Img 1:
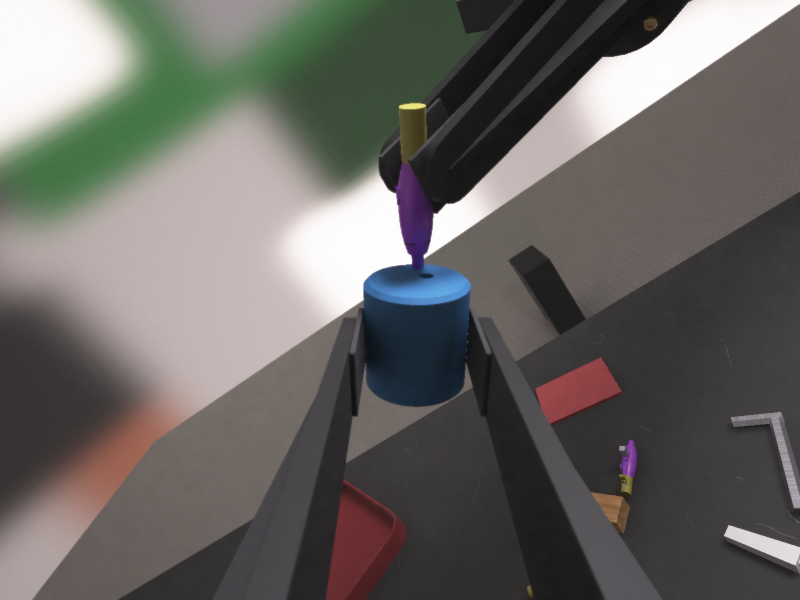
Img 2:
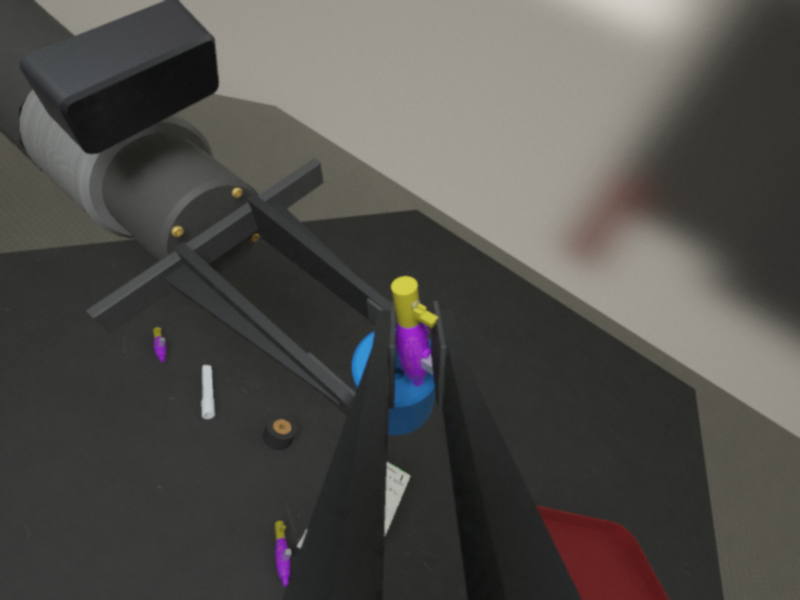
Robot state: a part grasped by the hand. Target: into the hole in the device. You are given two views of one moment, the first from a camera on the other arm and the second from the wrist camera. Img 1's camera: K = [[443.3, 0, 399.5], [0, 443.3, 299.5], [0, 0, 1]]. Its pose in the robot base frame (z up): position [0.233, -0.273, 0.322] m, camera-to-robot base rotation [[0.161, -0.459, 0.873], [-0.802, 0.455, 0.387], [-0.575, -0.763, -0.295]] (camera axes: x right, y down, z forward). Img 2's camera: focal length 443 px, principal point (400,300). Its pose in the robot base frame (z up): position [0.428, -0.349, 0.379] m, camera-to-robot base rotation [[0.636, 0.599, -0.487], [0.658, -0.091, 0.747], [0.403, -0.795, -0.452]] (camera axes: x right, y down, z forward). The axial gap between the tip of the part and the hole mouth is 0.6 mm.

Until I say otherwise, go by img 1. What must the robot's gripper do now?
Swing the part's back end 2 degrees right and 12 degrees away from the camera, pivoting on its tip. Move the part 3 mm right and 8 mm towards the camera. Then guide it straight in.
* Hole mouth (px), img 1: (426,275)
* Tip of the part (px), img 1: (417,266)
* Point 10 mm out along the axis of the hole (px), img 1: (427,245)
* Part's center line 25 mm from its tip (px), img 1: (415,195)
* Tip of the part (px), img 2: (417,381)
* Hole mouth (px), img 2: (397,373)
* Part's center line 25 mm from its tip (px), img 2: (411,340)
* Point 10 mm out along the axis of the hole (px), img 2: (397,362)
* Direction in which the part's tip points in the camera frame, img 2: [0.10, 0.68, 0.73]
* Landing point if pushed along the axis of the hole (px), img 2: (417,382)
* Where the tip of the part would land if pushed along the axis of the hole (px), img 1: (417,267)
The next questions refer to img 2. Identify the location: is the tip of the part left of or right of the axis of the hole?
Right
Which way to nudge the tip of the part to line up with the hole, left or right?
Left
